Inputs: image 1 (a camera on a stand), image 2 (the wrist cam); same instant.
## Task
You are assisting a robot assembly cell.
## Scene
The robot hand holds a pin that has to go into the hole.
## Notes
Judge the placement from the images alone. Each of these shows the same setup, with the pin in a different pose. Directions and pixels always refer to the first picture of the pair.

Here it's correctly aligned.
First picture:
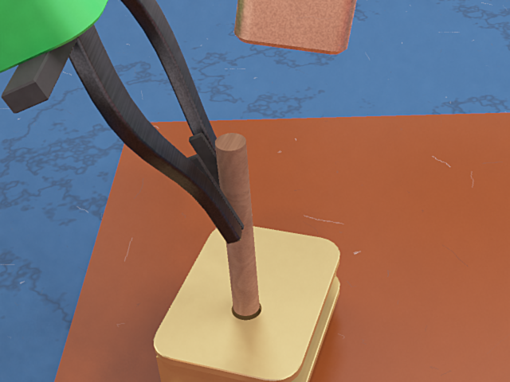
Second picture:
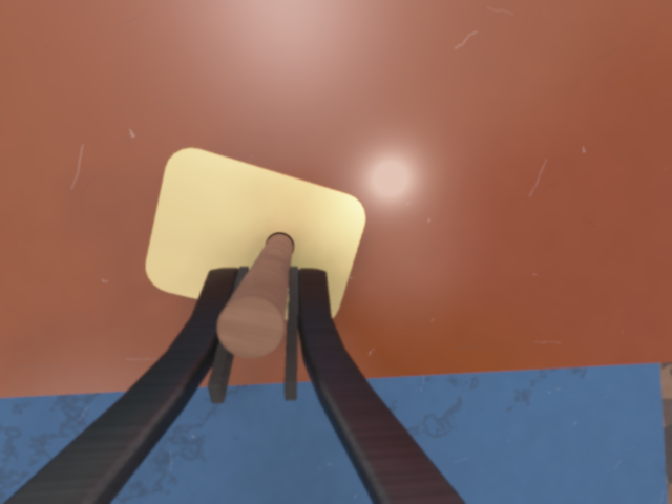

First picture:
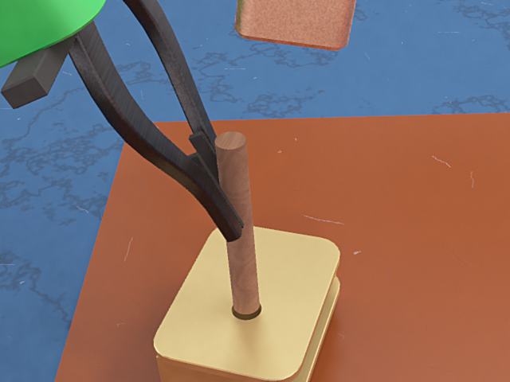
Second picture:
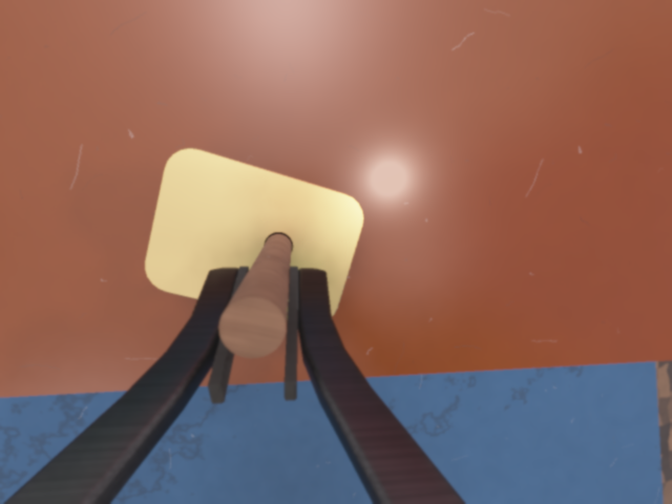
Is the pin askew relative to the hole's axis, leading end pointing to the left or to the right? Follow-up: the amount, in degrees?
0°
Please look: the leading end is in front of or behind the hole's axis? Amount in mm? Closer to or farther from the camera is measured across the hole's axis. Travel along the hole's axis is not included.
in front, 0.1 mm
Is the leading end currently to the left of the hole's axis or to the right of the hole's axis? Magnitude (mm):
right, 0.1 mm
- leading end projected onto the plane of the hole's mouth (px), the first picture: [246, 309]
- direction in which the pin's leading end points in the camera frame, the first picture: [0.06, 0.78, 0.62]
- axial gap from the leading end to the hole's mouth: 2.6 mm

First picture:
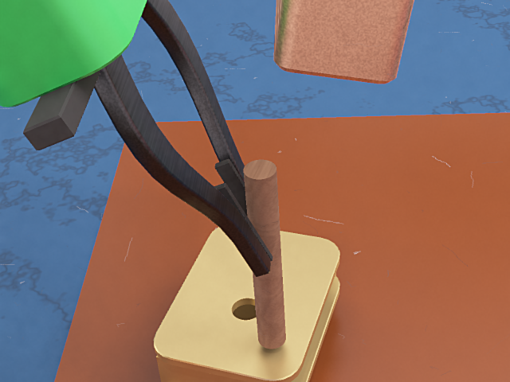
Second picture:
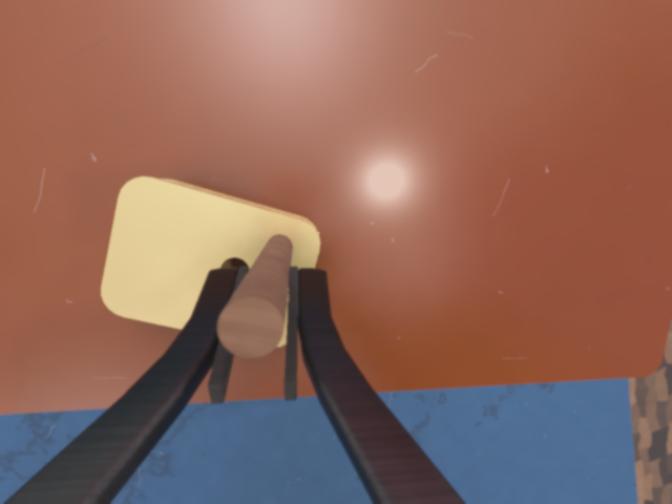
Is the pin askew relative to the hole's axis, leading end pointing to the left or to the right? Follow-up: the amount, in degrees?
0°
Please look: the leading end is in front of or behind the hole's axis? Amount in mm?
in front, 19.7 mm
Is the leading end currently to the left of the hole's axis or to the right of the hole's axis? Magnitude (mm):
right, 8.8 mm
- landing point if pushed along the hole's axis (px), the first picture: [272, 344]
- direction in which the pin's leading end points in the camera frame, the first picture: [0.06, 0.79, 0.62]
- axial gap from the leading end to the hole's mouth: 3.7 mm

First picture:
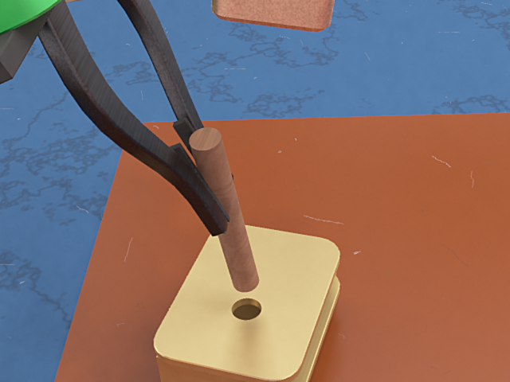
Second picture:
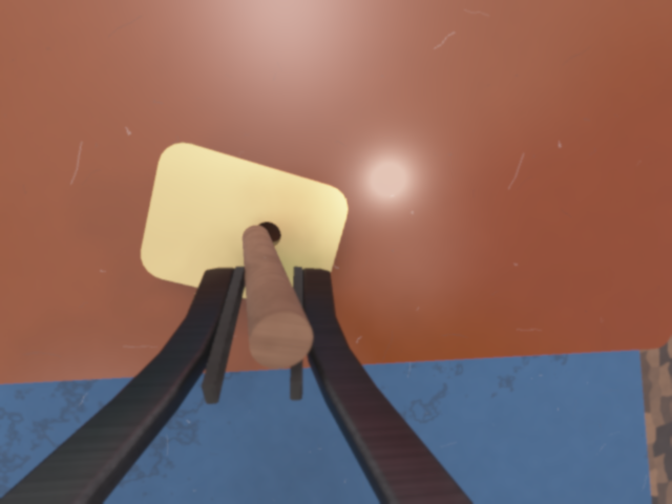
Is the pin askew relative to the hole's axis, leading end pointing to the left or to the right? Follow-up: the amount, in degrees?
right, 6°
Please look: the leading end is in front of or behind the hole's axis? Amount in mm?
behind, 3.2 mm
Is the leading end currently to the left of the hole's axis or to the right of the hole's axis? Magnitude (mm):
right, 0.8 mm
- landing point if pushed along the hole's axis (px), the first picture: [248, 303]
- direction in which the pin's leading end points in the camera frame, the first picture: [0.16, 0.66, 0.74]
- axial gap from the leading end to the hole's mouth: 12.0 mm
